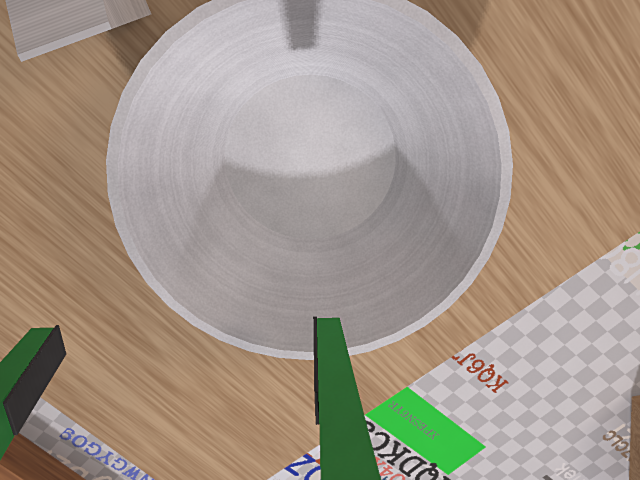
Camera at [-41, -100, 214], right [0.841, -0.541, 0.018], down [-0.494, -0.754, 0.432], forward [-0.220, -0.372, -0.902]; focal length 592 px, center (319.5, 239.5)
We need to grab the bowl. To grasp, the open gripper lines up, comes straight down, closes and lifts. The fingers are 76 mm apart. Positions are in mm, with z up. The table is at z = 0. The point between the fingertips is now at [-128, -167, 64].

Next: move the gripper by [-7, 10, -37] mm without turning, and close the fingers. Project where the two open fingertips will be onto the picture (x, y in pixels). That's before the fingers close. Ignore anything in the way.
[67, 269] and [281, 262]

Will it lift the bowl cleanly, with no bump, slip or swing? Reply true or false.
false

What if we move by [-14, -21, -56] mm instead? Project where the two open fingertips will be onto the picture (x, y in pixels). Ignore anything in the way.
[124, 310] and [311, 304]

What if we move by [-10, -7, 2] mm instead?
[51, 373] and [298, 364]

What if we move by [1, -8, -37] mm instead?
[119, 294] and [327, 287]

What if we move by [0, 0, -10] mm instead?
[75, 320] and [313, 312]
